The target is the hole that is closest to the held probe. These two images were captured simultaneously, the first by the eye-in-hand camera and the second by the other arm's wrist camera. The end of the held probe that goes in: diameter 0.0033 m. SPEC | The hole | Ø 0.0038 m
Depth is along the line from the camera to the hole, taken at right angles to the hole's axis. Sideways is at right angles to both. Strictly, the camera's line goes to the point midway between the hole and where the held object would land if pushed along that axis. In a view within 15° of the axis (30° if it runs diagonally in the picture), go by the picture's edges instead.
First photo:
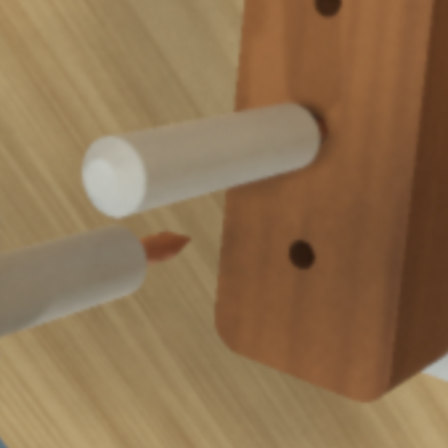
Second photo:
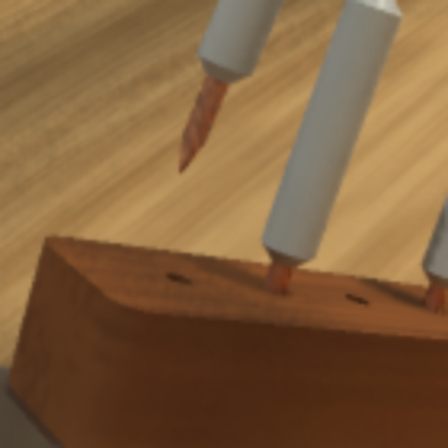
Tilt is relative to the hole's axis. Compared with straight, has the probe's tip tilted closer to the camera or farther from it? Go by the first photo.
Farther from the camera.
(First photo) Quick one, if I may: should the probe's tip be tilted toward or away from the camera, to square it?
Toward
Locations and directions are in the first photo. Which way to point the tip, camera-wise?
Toward the camera.
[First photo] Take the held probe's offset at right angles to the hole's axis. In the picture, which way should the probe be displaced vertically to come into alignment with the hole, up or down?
Down
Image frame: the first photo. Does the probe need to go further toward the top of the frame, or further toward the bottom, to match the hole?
Further toward the bottom
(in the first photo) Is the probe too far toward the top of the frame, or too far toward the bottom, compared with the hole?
Too far toward the top
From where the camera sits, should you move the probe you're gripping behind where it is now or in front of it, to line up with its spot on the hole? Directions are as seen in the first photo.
In front
